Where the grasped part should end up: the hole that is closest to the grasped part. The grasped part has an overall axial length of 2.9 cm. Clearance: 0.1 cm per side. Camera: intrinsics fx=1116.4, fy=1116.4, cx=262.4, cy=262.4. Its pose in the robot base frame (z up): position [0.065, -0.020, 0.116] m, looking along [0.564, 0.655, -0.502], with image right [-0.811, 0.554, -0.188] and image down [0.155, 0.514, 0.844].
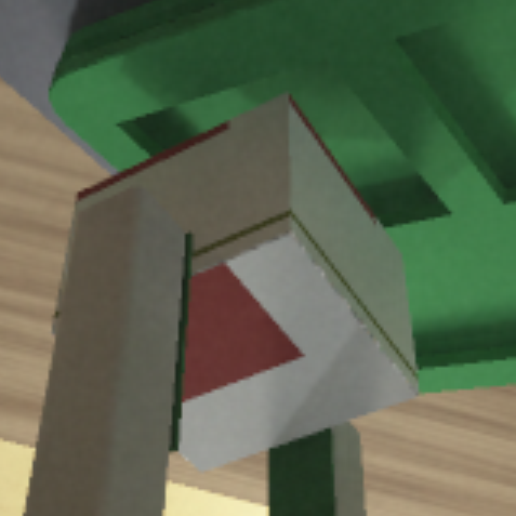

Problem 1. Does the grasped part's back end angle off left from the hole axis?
no

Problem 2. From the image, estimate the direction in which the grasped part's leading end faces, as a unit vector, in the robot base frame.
[0.29, 0.11, -0.95]

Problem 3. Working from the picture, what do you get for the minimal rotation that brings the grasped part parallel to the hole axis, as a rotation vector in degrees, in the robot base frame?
[-6, 17, 0]

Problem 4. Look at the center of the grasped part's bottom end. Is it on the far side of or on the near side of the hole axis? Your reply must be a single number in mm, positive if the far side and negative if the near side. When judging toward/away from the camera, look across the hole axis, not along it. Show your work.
Leading end at (244, 223), hole at (286, 169)
Gap along the axis ≈ 9.2 mm
Pushed straight in, it lands at (255, 176)
Its miss has a component of 13.5 px to the far side
Scale that way ≈ 3.57 px/mm
Offset = 13.5 / 3.57 = 3.8 mm
Answer: 3.8

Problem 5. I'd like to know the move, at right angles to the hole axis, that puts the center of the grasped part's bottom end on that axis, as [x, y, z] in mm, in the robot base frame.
[-5.9, 0.2, 0.0]

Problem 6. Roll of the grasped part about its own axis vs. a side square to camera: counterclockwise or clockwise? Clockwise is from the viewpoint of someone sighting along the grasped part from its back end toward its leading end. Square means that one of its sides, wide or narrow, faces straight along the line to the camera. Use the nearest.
counterclockwise

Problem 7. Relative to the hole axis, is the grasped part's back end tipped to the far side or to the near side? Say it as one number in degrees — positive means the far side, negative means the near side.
-16

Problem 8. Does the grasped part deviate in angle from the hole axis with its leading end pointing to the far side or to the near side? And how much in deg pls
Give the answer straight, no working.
far side, 16 deg

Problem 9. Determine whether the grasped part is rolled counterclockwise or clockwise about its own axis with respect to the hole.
clockwise

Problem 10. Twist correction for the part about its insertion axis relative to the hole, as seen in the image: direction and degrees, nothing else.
counterclockwise 2°

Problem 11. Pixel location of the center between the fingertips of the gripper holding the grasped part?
(233, 330)

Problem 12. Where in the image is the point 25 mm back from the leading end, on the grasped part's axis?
(241, 342)

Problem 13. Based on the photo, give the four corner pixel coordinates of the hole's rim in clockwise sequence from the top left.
(115, 123), (326, 59), (453, 214), (255, 253)

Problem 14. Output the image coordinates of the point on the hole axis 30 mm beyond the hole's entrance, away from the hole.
(249, 335)

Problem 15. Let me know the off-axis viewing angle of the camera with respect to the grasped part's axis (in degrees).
42 deg
